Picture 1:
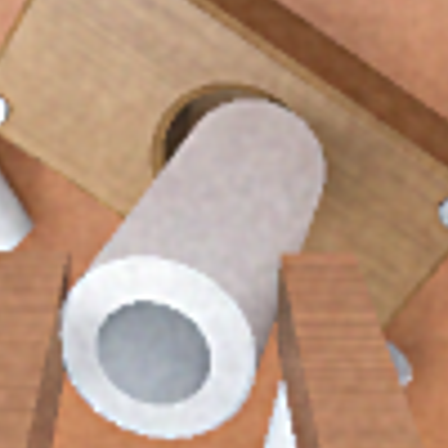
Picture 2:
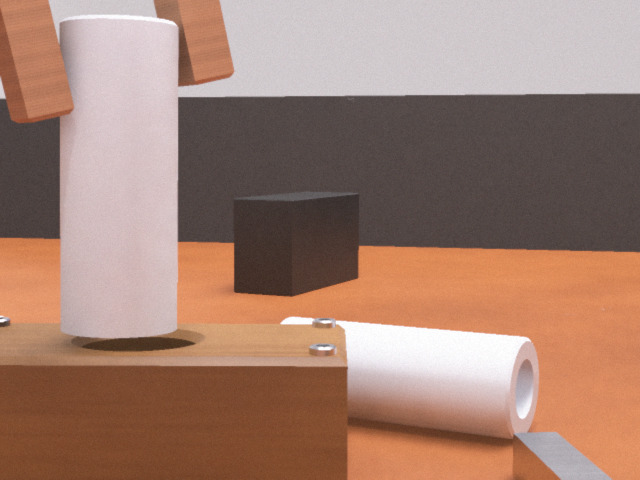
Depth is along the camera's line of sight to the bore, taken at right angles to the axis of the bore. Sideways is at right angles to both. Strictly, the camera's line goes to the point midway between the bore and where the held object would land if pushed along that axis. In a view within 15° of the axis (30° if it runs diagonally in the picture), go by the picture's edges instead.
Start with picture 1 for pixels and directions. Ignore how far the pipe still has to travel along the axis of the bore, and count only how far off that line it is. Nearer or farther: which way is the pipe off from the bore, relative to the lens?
Nearer
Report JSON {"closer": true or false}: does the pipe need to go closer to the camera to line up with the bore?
{"closer": false}
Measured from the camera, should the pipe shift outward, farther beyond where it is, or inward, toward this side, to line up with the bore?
Outward
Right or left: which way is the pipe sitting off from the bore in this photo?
right
